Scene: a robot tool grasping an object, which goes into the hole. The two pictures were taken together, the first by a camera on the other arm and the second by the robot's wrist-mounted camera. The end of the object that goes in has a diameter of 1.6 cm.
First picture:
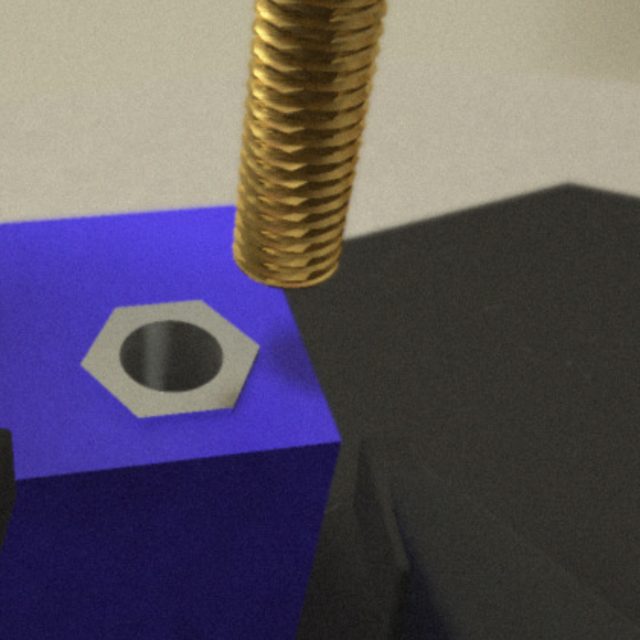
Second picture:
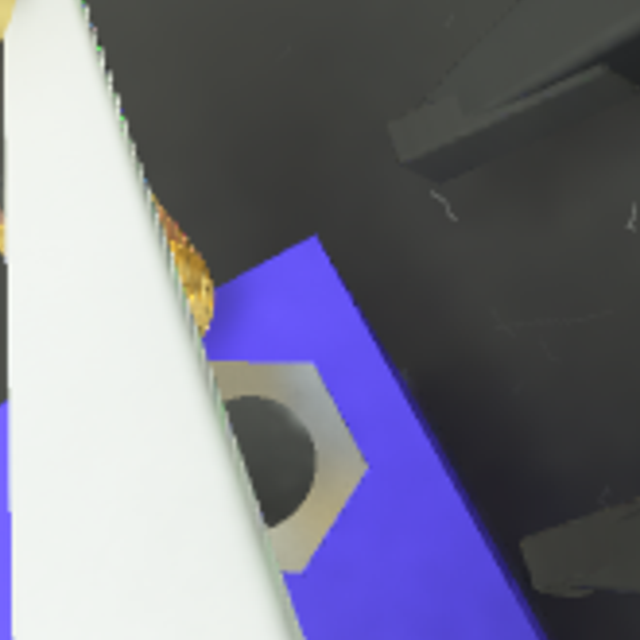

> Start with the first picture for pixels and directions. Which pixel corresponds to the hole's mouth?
[171, 355]
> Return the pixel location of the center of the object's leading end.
[285, 257]
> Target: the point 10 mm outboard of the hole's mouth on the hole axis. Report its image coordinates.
[173, 306]
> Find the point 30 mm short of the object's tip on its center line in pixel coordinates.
[311, 65]
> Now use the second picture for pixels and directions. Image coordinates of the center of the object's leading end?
[150, 304]
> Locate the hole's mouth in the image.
[247, 463]
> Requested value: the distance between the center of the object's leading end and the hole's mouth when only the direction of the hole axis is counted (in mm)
17.3 mm
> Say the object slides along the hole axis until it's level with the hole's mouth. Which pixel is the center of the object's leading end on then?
[188, 346]
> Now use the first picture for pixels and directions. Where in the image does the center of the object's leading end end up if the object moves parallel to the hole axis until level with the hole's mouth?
[272, 344]
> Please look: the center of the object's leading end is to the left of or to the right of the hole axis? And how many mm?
right, 15.7 mm
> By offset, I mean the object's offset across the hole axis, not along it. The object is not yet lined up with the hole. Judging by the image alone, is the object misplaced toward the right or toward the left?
Toward the right
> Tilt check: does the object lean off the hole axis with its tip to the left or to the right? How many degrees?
0°
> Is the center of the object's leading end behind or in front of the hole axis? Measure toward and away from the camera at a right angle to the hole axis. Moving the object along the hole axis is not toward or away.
behind
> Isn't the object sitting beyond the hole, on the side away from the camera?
Yes
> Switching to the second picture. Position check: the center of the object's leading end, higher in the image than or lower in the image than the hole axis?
higher
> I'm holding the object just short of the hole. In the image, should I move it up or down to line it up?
down
